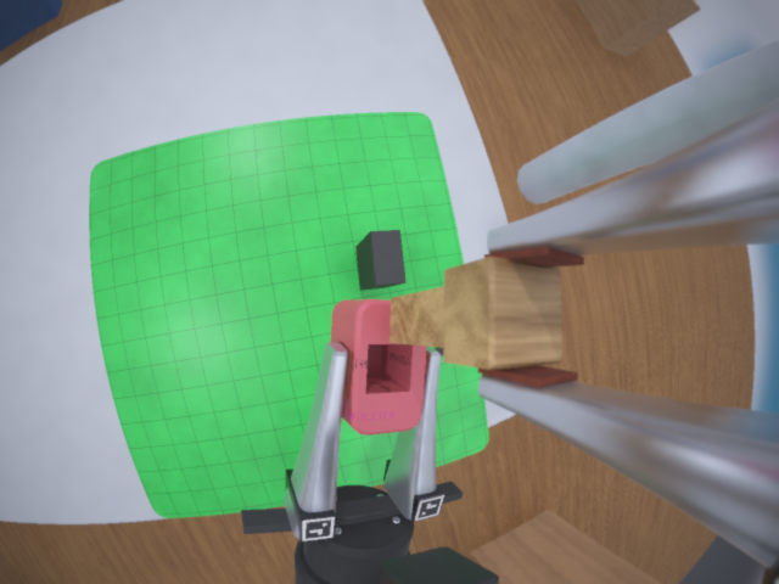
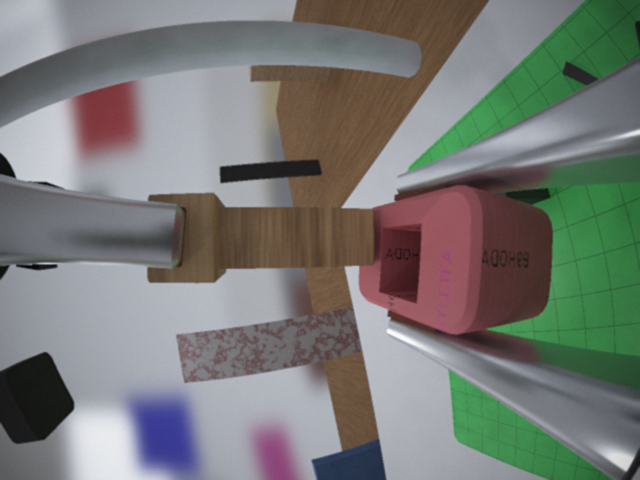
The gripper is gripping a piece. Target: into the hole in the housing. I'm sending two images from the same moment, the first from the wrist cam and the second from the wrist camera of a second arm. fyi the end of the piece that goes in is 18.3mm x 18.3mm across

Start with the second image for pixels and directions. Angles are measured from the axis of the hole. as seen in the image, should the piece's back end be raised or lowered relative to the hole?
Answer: it should be raised.
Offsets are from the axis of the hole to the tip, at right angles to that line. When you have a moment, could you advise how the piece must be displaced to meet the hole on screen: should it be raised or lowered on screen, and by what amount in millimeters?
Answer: Lowered, 6.9 mm
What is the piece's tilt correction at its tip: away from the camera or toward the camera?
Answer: The tip needs 3.8° away from the camera.
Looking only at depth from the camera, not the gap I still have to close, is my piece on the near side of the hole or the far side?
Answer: It's on the far side.
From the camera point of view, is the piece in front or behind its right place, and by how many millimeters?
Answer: Behind, 20.5 mm
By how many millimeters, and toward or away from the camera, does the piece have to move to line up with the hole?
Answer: 20.5 mm toward the camera.
